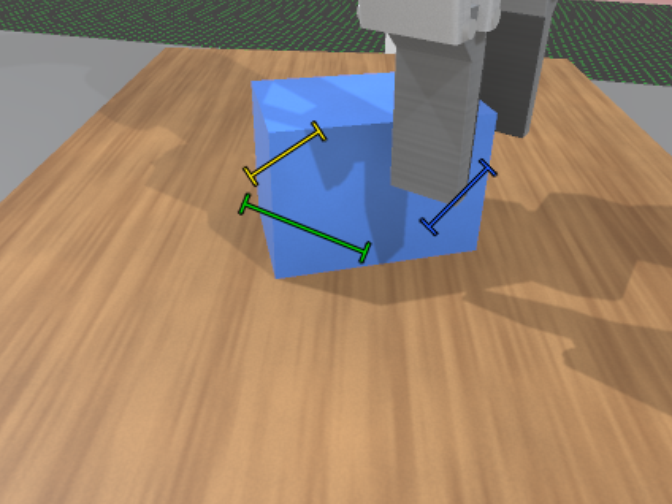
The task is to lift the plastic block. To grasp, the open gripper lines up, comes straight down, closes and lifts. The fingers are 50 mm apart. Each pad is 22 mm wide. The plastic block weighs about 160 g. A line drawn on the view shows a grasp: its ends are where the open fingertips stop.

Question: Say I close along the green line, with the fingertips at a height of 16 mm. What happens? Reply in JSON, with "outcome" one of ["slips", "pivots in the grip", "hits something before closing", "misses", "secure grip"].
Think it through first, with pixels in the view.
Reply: Open fingertips: [244, 203] and [364, 252]
Way in: a finger hits the plastic block at [257, 94].
Answer: {"outcome": "hits something before closing"}
